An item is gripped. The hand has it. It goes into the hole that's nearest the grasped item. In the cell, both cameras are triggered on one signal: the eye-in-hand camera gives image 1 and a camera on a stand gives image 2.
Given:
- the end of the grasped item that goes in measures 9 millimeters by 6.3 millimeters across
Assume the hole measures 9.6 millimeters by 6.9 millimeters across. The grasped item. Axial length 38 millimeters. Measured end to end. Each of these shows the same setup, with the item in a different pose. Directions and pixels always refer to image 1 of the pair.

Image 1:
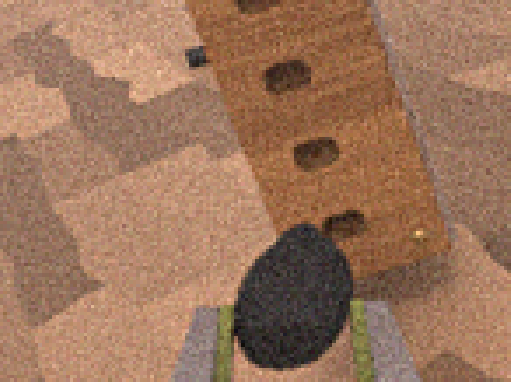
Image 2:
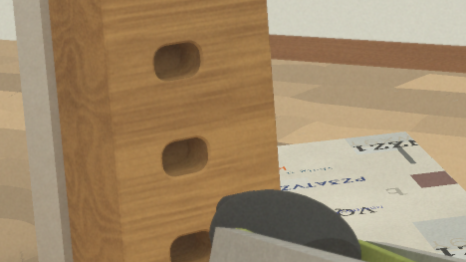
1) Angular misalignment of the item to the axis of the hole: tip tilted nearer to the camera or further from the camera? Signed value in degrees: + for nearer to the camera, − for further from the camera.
+3
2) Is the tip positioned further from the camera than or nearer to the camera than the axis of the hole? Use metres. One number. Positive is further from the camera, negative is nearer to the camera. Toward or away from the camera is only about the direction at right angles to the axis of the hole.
+0.003
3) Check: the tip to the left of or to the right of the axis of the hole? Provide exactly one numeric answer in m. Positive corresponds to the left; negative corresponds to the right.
+0.004
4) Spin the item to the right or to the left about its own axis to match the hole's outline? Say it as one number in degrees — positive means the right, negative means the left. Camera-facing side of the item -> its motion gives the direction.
+1
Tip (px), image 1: [303, 229]
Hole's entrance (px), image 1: [317, 155]

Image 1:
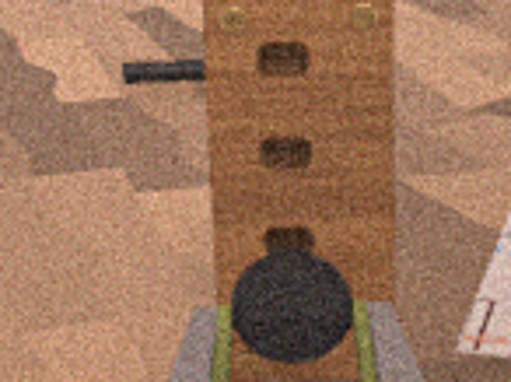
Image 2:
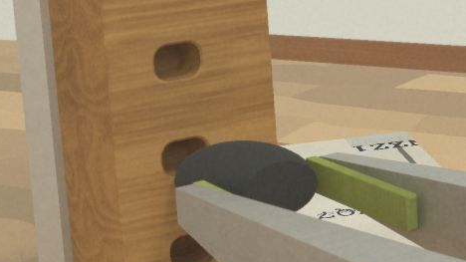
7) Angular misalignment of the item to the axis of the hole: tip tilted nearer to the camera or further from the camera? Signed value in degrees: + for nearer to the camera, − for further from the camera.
-6
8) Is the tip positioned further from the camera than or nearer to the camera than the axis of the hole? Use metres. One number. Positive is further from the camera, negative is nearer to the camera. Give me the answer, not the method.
+0.002
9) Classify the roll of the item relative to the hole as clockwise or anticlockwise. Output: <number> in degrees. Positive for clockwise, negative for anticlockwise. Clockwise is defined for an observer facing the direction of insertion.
0
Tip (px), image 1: [288, 253]
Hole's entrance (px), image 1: [288, 243]
